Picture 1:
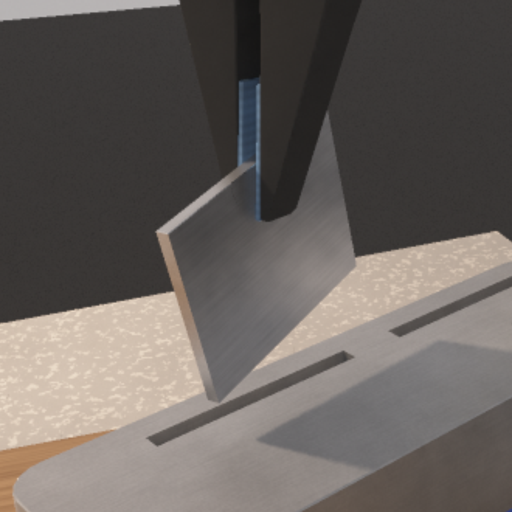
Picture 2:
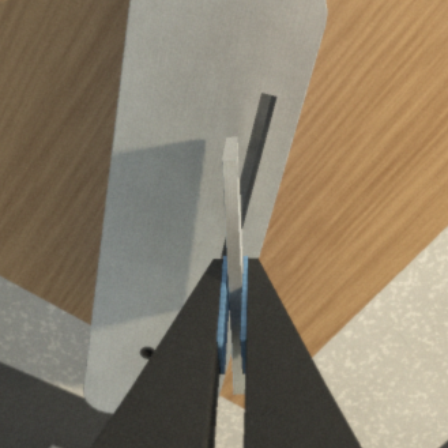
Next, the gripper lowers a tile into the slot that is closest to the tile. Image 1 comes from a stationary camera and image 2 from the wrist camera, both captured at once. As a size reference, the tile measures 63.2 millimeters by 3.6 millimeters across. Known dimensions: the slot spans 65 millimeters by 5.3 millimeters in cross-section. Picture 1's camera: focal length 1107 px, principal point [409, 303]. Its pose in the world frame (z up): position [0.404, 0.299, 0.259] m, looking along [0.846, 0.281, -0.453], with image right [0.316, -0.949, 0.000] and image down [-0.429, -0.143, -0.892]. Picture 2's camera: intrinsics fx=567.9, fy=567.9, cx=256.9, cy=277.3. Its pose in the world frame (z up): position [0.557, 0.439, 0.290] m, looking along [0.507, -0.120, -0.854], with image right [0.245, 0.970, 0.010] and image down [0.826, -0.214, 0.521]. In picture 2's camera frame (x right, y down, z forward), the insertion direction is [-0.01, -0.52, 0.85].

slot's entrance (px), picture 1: [257, 395]
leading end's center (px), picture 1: [287, 328]
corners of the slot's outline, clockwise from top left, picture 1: [145, 437], [343, 350], [355, 357], [157, 446]
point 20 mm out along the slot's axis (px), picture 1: [252, 329]
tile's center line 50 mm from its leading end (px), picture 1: [247, 164]
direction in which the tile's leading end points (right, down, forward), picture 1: [0.12, 0.80, 0.58]
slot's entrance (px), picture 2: [245, 186]
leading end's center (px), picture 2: [236, 233]
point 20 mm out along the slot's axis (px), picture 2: [245, 210]
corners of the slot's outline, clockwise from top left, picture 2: [261, 92], [277, 96], [232, 265], [219, 262]
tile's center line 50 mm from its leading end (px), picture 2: [235, 286]
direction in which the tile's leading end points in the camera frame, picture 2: [-0.03, -0.34, 0.94]
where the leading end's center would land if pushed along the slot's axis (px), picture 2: [237, 212]
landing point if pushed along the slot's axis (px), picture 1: [290, 381]
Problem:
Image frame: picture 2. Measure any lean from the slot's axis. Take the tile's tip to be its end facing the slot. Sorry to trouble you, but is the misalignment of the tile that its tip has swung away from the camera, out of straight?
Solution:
Yes
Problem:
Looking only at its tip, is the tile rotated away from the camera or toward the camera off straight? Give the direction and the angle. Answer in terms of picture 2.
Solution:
Away from the camera, 12°
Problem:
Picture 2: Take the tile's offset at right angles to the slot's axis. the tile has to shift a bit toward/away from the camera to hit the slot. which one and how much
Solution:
toward, 10 mm
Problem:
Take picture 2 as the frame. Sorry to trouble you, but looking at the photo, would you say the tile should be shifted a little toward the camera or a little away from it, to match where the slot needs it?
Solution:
toward
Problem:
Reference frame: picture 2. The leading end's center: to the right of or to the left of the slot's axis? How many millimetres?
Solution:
left, 3 mm
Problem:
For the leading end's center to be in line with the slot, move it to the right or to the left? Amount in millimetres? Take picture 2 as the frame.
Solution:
right, 3 mm
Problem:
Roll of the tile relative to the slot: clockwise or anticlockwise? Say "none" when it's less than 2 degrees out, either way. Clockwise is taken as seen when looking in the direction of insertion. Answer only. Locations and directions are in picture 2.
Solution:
anticlockwise
